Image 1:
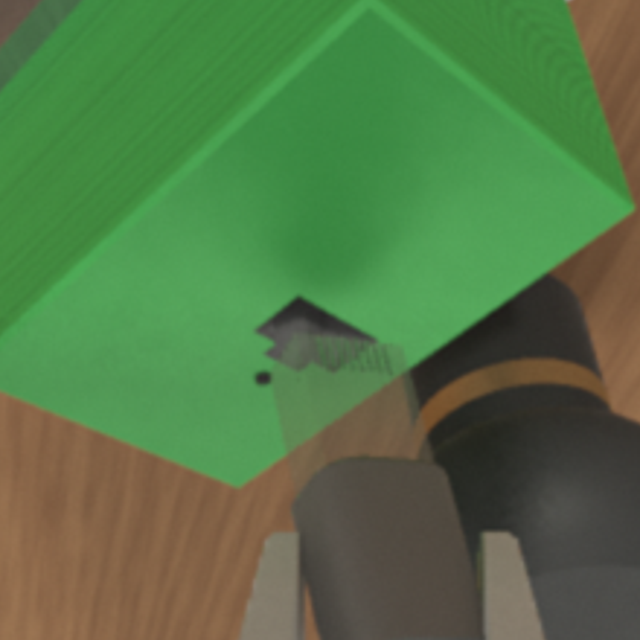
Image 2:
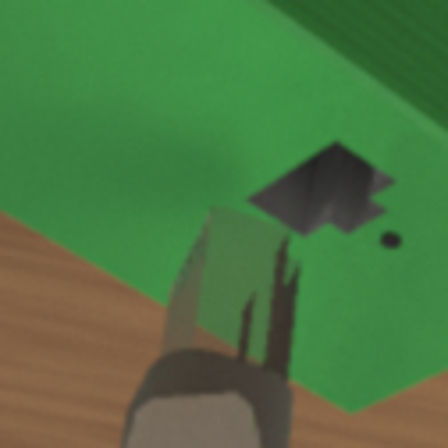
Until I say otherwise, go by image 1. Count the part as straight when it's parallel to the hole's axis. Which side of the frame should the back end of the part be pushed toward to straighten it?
Left
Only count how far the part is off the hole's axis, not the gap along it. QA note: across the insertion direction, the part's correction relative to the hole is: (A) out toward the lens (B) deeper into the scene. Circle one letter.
B
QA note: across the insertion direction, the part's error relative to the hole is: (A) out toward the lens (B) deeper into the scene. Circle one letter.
A
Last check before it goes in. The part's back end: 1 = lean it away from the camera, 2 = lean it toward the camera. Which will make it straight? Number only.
2
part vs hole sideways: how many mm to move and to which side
1.5 mm, left
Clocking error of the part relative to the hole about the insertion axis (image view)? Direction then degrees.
CCW 20 deg
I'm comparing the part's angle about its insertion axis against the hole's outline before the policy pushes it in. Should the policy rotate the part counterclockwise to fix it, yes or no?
No.
